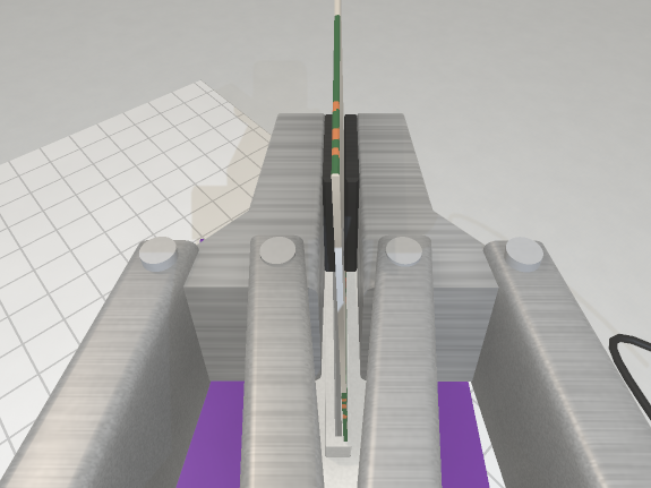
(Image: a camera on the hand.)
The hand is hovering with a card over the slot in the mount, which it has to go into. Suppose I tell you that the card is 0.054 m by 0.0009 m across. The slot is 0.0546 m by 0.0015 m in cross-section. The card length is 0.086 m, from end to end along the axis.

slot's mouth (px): (336, 326)
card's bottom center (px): (345, 328)
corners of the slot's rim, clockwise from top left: (332, 245), (337, 245), (341, 432), (335, 432)
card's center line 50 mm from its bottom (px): (341, 201)
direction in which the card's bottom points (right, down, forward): [0.02, 0.72, 0.70]
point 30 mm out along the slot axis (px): (339, 254)
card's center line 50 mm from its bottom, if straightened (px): (353, 191)
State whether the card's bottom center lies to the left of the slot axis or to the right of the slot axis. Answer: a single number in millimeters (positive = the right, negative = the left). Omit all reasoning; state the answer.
+2.3
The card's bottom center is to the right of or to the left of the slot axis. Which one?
right
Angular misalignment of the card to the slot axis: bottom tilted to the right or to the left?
right
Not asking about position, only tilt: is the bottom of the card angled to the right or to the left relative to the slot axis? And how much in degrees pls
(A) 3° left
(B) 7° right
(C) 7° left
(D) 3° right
D
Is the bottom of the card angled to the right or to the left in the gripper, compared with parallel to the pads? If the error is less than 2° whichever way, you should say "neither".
neither
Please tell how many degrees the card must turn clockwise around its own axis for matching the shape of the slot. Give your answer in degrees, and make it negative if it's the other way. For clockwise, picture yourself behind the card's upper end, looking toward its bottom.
-1
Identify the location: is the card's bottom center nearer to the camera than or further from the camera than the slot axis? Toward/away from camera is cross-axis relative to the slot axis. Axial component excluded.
nearer
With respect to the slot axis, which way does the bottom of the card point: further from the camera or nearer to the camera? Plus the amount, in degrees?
further, 3°
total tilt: 4°
